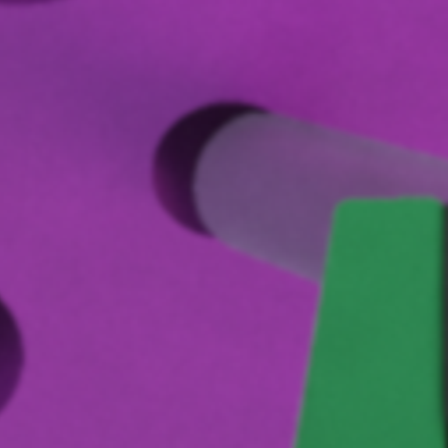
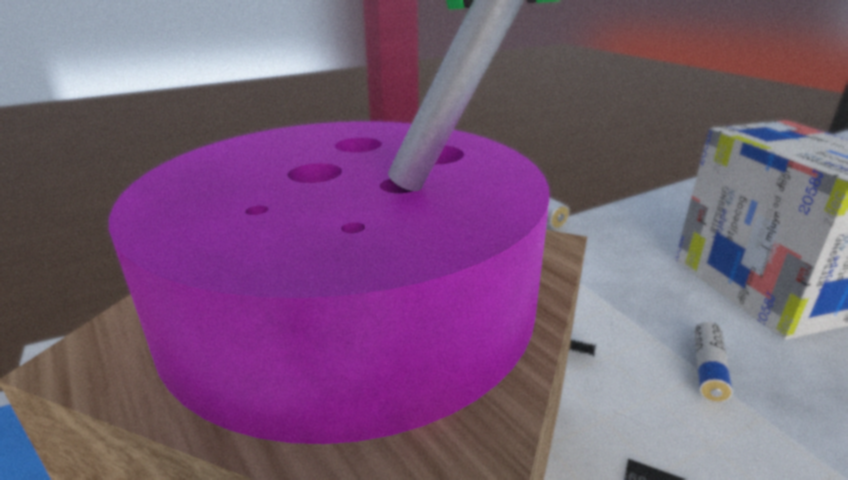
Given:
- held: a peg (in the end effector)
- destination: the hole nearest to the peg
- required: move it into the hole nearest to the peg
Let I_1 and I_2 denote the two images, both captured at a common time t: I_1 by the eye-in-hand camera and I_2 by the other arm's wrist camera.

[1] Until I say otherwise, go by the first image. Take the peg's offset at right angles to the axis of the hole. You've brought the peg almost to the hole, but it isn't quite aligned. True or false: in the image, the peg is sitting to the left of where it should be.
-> False
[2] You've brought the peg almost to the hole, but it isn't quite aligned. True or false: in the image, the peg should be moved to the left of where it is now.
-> True
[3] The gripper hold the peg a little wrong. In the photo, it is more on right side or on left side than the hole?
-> Right side
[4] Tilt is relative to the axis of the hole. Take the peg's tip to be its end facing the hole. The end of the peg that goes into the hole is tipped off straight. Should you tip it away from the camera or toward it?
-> toward
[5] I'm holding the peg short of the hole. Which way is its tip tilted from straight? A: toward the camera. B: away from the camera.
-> B
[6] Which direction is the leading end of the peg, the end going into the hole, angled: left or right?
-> left
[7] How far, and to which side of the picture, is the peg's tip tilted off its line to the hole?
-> 20° to the left
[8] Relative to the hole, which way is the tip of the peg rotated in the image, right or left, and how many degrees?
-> Left, 20 degrees
